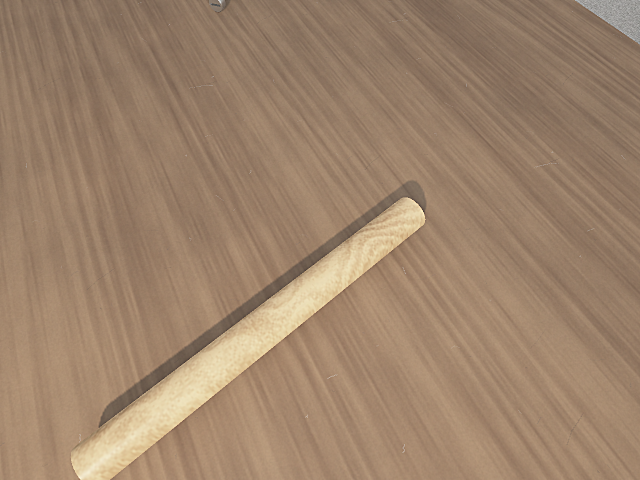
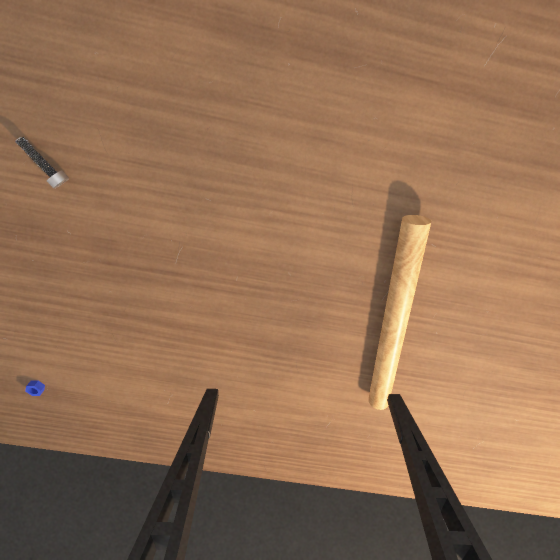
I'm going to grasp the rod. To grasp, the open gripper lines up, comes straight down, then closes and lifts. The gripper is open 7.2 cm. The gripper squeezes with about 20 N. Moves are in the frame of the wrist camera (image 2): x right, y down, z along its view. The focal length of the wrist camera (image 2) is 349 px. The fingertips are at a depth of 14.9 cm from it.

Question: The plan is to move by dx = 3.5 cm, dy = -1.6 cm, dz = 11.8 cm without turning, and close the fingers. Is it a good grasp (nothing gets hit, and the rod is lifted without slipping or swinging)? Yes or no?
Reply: No

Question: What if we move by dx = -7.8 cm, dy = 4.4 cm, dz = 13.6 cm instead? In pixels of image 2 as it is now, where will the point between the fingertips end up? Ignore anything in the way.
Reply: (196, 393)

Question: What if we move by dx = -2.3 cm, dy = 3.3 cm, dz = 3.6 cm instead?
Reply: (254, 435)

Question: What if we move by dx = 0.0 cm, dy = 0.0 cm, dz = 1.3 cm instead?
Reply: (301, 385)

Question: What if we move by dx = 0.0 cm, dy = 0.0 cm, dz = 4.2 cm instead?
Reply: (297, 369)

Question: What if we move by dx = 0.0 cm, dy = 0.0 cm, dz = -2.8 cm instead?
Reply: (308, 420)

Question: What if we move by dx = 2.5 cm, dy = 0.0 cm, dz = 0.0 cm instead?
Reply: (361, 394)

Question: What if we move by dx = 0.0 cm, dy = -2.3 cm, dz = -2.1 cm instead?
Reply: (306, 351)

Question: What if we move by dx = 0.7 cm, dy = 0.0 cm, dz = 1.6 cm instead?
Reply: (316, 383)
